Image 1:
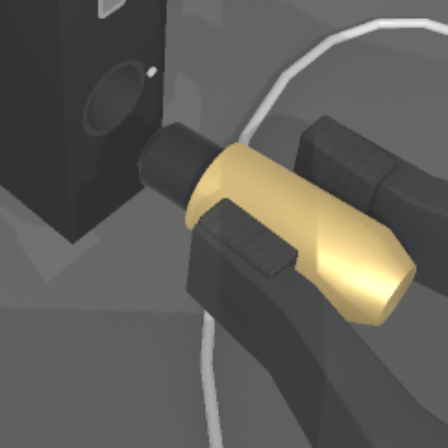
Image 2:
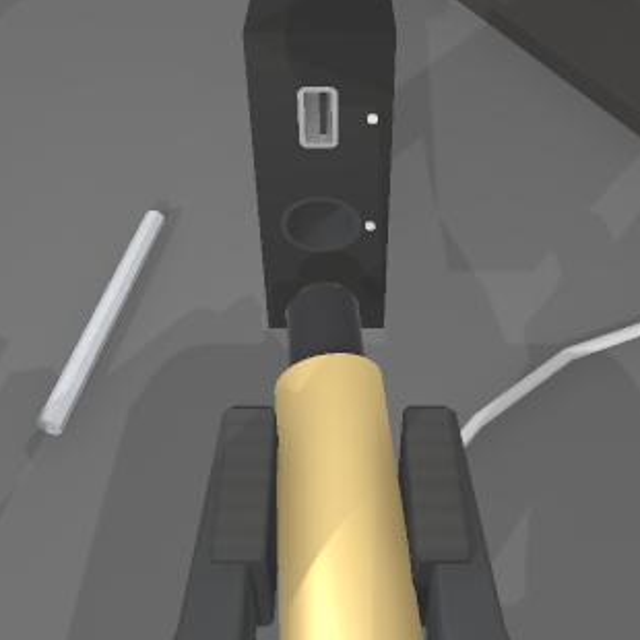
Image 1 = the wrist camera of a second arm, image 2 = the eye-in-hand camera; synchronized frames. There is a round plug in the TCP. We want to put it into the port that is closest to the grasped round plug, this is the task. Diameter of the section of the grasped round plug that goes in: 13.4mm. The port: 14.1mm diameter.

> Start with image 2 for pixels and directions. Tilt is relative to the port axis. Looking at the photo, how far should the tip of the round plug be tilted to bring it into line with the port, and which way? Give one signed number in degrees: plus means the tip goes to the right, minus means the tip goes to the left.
6.2°
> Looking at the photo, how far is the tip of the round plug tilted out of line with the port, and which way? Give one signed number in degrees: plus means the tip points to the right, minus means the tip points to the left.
-6.2°
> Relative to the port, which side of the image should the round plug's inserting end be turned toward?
Right
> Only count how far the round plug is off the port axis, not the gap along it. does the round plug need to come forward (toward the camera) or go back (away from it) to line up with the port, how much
forward, 6.0 mm
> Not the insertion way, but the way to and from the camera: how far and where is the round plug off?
6.0 mm too far from the camera
